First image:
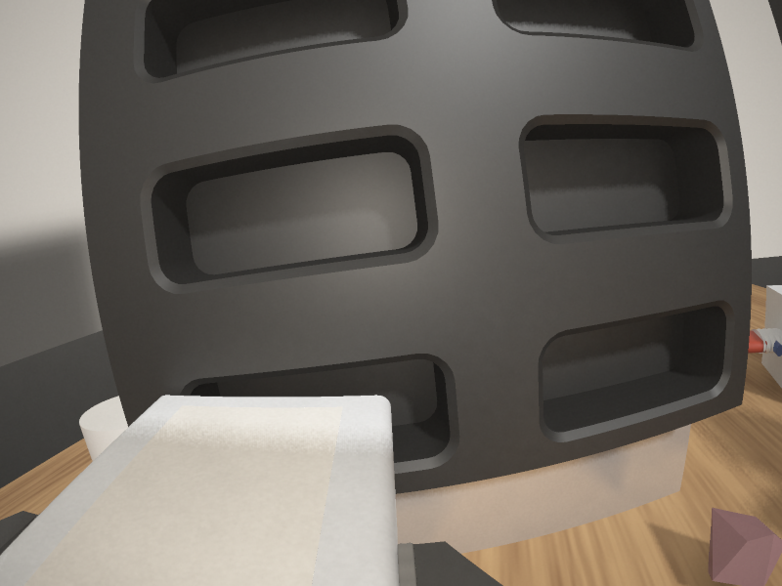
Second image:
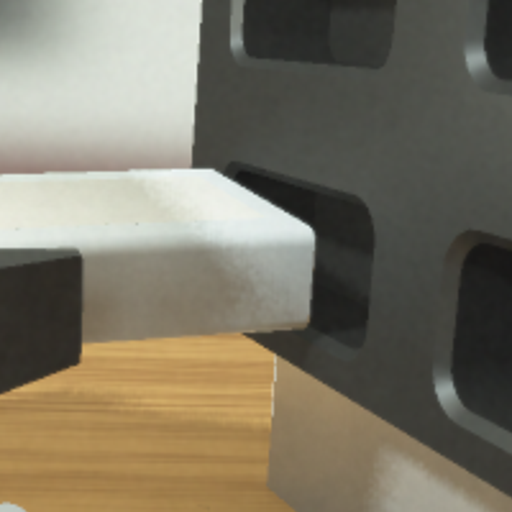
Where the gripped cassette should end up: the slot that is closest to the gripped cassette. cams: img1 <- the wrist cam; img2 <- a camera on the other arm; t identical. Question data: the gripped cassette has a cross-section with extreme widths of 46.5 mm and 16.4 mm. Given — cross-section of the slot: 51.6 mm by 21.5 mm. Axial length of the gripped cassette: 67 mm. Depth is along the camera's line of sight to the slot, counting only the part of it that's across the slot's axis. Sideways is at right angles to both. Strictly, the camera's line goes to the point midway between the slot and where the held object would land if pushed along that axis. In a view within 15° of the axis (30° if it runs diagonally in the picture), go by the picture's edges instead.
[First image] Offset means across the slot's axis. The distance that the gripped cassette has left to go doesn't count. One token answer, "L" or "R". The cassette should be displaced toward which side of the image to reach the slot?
R
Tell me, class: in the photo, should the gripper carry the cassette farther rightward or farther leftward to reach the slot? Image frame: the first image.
It should carry it farther rightward.
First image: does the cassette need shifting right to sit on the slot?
yes
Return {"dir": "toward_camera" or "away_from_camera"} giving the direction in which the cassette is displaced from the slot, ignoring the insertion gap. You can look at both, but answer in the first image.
{"dir": "away_from_camera"}
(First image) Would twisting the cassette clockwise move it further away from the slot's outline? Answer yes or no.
Yes
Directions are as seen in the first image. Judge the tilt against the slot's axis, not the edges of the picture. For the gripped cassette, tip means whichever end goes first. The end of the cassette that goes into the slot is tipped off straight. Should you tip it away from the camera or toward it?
away
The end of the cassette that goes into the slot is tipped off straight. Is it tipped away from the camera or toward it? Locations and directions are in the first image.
toward
